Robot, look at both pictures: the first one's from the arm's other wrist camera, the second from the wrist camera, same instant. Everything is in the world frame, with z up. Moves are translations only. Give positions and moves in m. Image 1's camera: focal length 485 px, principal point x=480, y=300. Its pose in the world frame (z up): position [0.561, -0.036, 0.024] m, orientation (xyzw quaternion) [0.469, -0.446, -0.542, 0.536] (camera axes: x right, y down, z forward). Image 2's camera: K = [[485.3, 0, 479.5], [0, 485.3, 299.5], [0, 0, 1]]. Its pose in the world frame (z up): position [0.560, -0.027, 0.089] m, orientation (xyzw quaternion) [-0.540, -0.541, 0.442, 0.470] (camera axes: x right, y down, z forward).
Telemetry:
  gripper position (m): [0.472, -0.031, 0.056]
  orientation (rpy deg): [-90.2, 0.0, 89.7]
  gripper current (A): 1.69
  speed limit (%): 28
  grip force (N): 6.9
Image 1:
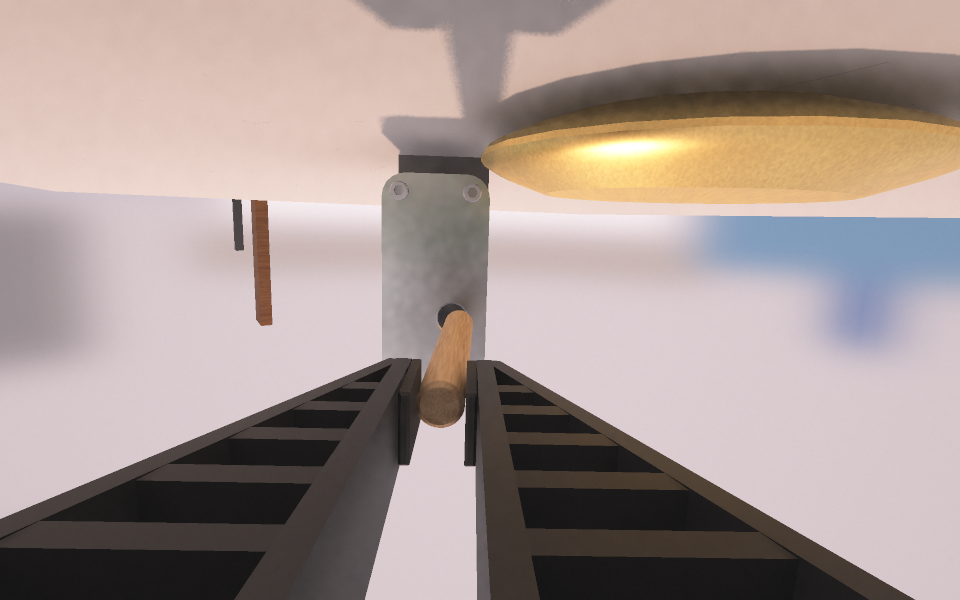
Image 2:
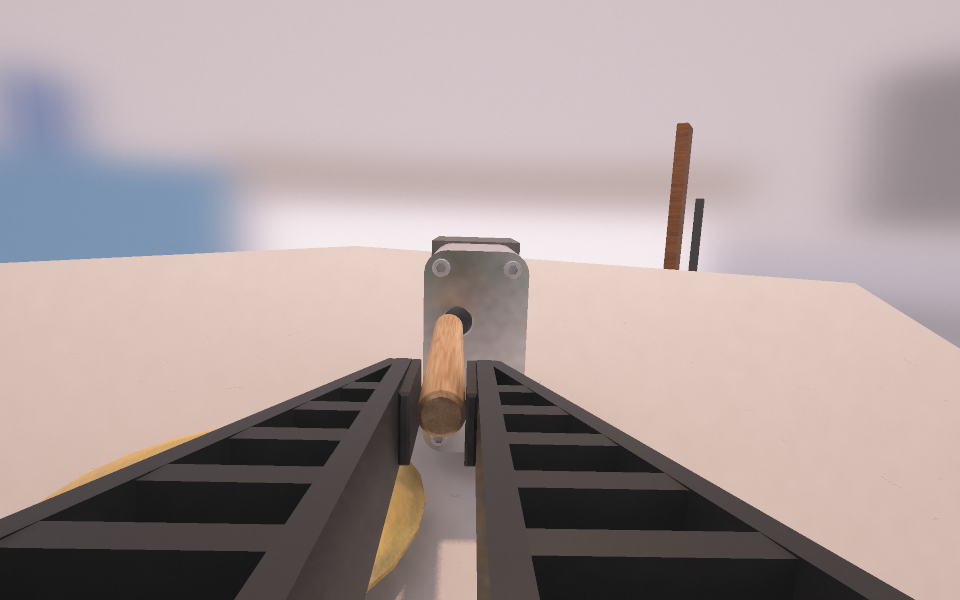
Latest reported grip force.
6.9 N

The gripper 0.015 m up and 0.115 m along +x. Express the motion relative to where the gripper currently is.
[0.115, 0.000, 0.015]
